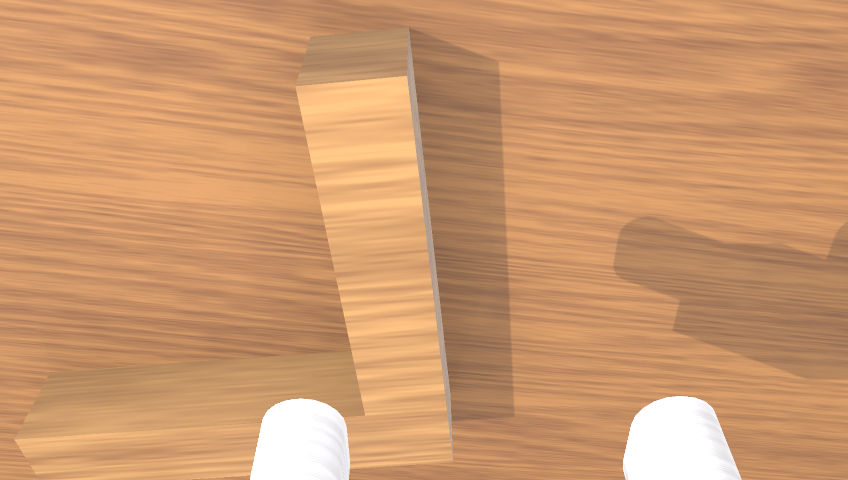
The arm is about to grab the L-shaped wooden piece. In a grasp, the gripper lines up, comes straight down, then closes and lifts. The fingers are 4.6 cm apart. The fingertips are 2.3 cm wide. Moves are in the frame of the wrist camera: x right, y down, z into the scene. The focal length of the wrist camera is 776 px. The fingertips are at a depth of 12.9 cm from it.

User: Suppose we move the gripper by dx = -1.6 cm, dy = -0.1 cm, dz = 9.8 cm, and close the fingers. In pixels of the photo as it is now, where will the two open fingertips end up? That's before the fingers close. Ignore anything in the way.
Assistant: [327, 352] and [484, 351]

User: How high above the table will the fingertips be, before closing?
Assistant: 2.1 cm

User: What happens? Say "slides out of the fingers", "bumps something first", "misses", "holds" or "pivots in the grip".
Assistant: slides out of the fingers
